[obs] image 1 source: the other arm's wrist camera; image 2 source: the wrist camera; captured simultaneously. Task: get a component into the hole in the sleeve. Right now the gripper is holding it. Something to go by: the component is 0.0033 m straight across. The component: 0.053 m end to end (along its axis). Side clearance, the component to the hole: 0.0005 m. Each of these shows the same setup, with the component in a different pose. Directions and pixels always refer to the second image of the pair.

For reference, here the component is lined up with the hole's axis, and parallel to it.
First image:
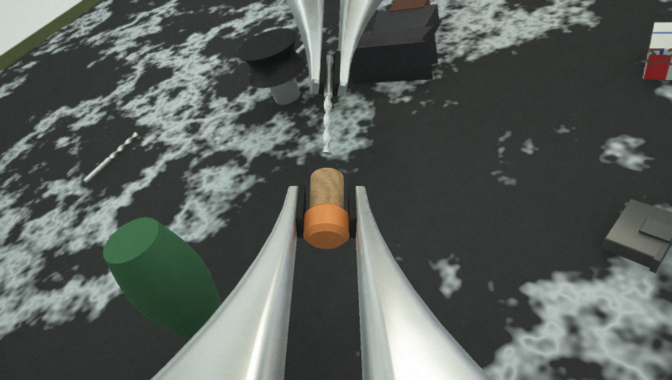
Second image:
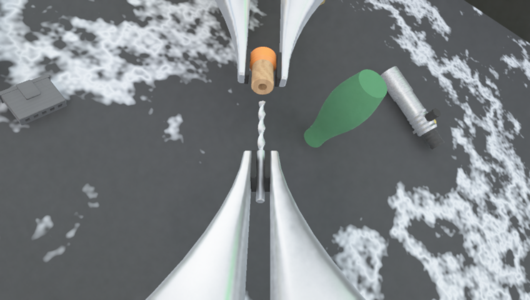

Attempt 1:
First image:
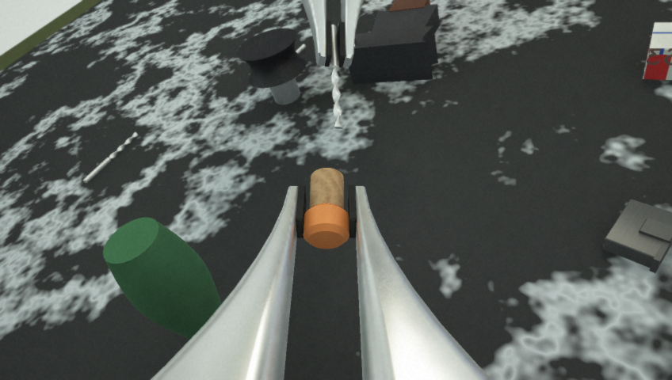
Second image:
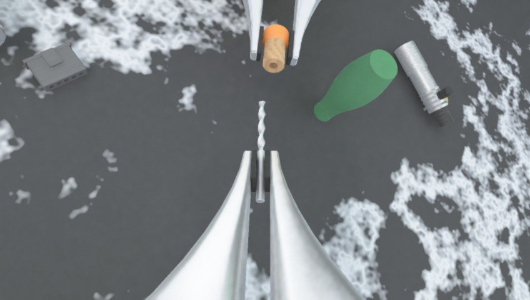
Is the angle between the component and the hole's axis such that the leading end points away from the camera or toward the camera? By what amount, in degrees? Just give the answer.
7 deg away
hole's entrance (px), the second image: [273, 65]
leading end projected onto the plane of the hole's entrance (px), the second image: [265, 65]

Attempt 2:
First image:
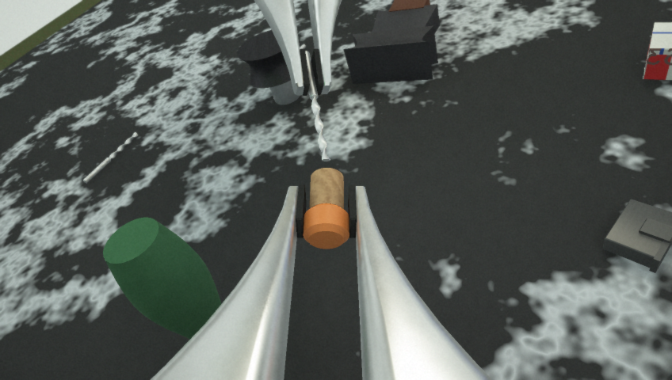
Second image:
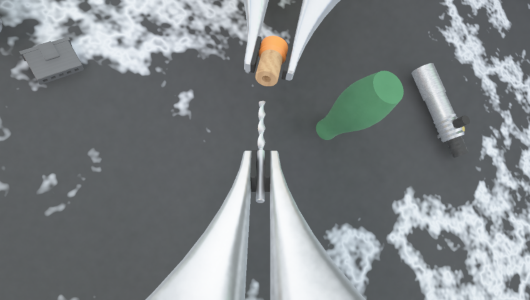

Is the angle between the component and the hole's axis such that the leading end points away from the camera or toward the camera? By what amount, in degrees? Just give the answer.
8 deg away
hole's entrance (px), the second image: [266, 79]
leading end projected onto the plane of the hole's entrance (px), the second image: [266, 84]

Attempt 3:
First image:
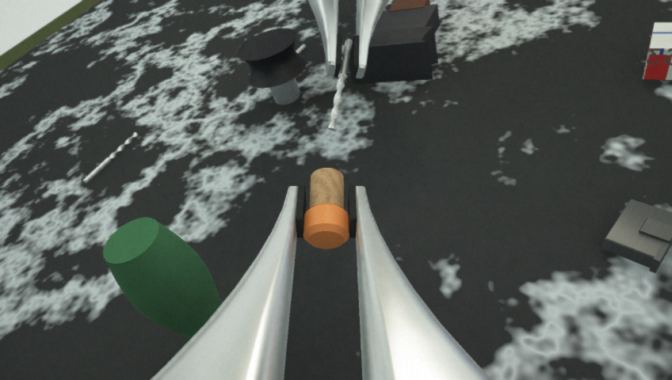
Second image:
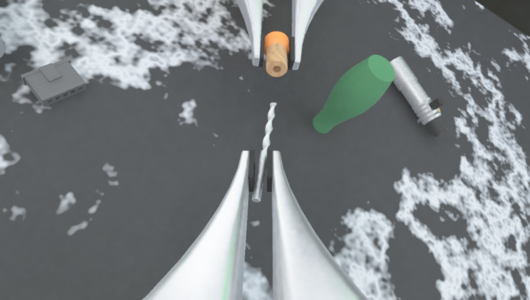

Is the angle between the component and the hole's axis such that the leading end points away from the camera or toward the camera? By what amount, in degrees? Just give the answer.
1 deg away
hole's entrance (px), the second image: [276, 69]
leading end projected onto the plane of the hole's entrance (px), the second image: [273, 71]
